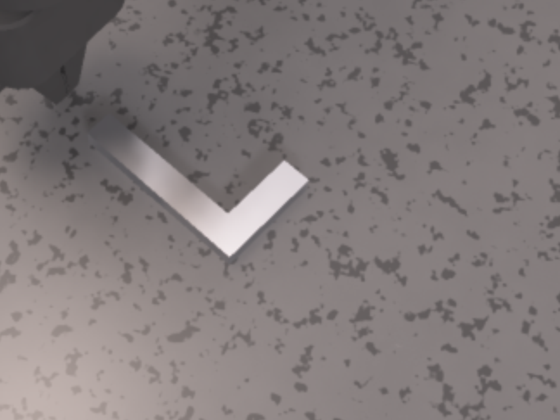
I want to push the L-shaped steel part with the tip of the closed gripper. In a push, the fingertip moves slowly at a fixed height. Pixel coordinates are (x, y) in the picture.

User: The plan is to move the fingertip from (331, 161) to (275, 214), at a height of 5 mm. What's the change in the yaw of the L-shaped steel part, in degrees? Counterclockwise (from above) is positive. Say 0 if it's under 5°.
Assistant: -19
